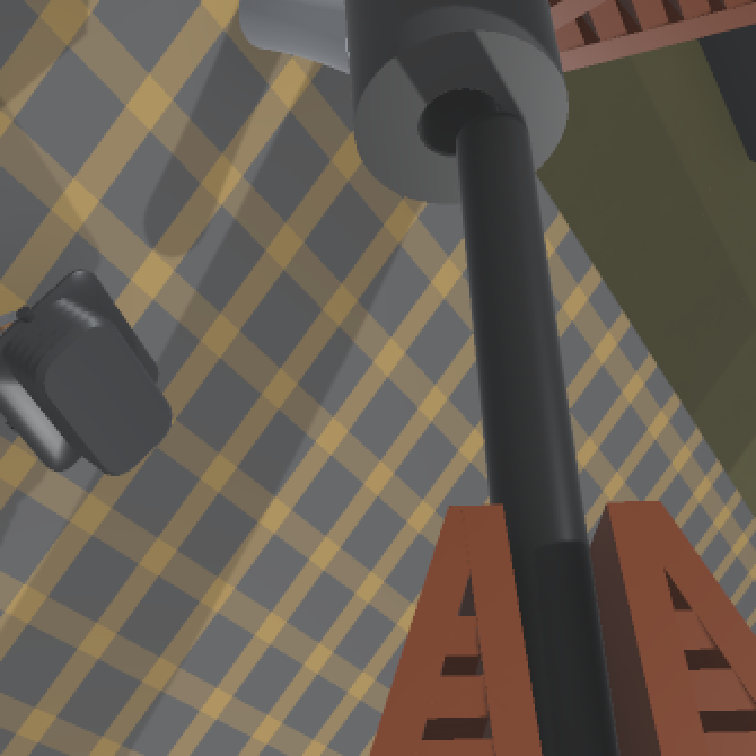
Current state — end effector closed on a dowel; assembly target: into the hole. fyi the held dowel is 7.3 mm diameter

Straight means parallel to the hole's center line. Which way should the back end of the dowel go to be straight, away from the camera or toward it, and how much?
Away from the camera, 2 degrees.
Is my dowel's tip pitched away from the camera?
Yes.
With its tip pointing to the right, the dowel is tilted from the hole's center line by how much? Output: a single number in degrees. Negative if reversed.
1
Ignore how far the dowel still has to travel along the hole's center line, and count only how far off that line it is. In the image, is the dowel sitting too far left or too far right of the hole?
Right
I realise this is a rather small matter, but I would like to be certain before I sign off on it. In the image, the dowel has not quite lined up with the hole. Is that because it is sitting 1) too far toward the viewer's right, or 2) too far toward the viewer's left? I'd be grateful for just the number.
1
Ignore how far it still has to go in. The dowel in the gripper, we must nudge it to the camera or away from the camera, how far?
To the camera, 2.6 mm.
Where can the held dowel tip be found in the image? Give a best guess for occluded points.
(492, 141)
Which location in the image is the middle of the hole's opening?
(460, 123)
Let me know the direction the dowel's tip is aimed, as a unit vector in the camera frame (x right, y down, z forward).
[0.01, -0.84, 0.55]
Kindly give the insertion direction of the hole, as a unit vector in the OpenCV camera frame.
[-0.02, -0.85, 0.53]
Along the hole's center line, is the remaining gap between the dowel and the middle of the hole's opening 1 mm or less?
Yes
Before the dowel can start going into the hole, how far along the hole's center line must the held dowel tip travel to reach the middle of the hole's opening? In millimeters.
0.6 mm
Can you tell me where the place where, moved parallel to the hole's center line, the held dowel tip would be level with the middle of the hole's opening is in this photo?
(491, 138)
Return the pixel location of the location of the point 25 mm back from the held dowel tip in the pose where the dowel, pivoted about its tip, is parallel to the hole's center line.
(522, 334)
